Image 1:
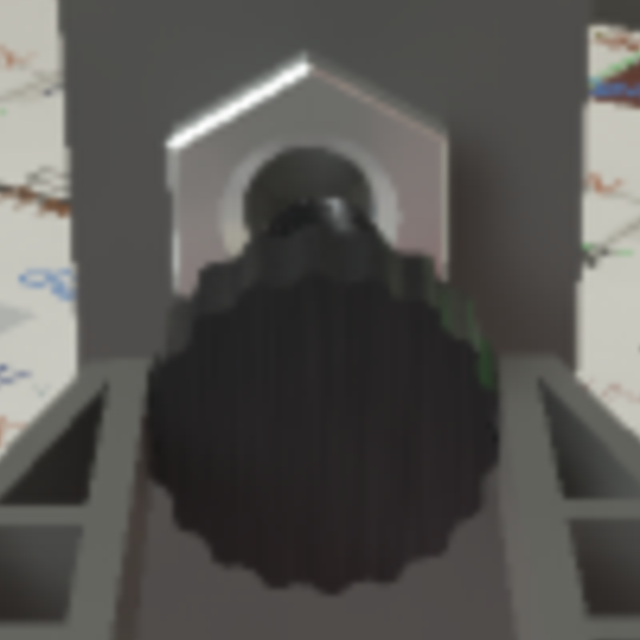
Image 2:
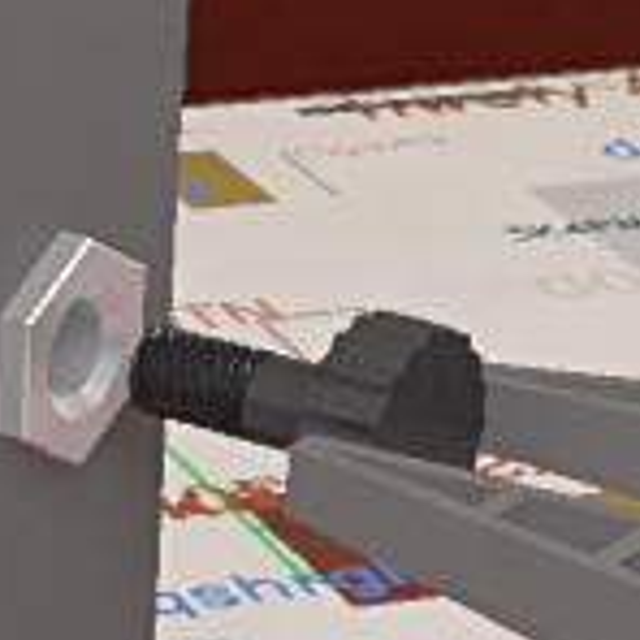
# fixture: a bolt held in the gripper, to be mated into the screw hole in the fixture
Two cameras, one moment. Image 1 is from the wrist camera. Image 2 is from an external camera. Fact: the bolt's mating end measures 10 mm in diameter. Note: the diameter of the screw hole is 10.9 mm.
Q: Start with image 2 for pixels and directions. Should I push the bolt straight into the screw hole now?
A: Not yet. Shift the bolt 0.9 mm towards the camera. Then guide it straight in.
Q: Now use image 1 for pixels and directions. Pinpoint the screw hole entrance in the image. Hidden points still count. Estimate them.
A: (309, 217)
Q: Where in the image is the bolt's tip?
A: (321, 253)
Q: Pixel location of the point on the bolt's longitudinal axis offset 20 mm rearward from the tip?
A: (322, 355)
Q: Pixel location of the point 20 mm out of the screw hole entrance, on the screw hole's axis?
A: (309, 314)
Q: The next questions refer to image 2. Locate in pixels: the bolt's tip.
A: (151, 367)
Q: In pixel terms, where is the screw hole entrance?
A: (86, 353)
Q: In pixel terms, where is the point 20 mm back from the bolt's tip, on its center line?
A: (313, 411)
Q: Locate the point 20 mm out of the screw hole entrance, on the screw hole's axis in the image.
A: (247, 396)
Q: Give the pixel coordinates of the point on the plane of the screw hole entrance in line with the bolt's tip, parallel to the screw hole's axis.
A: (91, 351)
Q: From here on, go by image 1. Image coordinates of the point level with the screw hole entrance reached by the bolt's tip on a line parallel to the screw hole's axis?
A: (321, 218)
